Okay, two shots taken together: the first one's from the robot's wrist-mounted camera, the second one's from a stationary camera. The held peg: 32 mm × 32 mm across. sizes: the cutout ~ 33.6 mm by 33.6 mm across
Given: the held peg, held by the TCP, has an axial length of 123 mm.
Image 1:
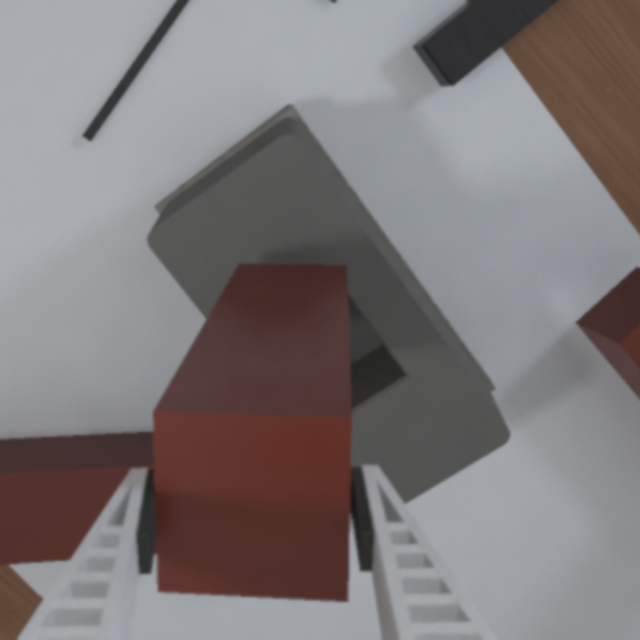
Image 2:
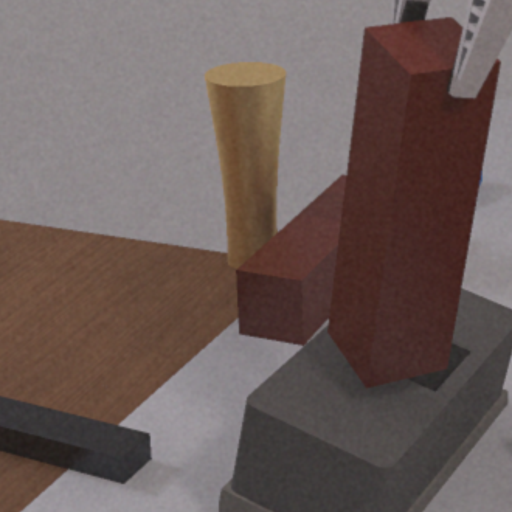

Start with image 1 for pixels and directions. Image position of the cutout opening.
(332, 364)
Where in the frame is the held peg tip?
(292, 316)
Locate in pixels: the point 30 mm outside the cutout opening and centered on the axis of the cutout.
(336, 407)
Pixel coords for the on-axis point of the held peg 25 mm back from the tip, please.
(287, 339)
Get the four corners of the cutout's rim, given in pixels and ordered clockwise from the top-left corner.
(259, 352), (346, 294), (406, 376), (320, 431)
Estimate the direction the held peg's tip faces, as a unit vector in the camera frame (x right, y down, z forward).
[0.10, -0.18, 0.98]
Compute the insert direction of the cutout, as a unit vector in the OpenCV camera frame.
[0.05, -0.28, 0.96]
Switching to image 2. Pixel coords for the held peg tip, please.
(386, 350)
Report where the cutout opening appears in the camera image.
(413, 351)
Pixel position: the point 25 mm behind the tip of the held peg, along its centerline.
(395, 293)
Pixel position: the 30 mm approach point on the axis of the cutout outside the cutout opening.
(429, 283)
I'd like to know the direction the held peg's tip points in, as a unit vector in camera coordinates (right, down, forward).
[-0.12, 0.87, 0.49]
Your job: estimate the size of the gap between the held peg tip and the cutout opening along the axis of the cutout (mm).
12.5
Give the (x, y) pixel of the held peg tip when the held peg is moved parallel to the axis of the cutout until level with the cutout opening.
(380, 379)
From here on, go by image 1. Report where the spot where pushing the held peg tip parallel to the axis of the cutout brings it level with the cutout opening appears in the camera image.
(292, 302)
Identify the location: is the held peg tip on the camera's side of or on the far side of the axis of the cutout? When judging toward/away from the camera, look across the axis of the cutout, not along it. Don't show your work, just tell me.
camera's side
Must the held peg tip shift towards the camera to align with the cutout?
no
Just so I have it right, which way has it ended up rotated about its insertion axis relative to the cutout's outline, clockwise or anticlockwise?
Clockwise
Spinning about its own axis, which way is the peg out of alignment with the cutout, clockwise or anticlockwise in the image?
It's out clockwise.
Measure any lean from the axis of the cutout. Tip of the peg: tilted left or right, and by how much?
Right by 3°
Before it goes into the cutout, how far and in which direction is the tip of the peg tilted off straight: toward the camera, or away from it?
6° away from the camera
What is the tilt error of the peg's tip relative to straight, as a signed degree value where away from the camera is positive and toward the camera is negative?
+6°
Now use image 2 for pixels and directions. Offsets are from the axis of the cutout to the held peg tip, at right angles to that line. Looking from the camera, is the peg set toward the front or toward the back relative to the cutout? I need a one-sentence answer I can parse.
It is set toward the front.
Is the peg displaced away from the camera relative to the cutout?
No
